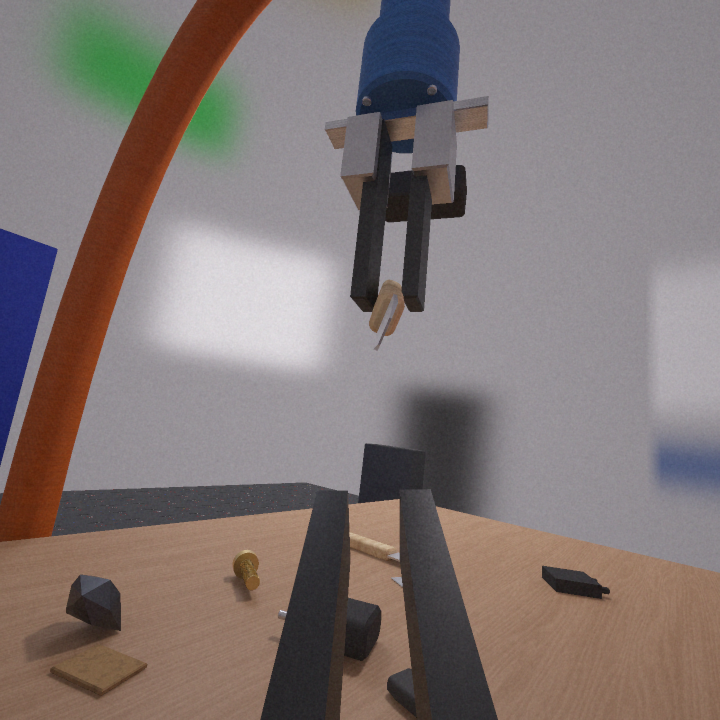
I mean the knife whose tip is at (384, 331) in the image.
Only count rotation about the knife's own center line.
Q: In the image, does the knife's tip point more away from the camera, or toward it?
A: toward
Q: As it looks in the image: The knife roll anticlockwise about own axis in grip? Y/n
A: no
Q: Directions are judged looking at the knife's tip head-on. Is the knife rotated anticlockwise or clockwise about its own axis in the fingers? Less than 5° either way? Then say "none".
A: clockwise
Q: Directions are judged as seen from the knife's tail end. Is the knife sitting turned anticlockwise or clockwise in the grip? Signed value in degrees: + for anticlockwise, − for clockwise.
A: 25
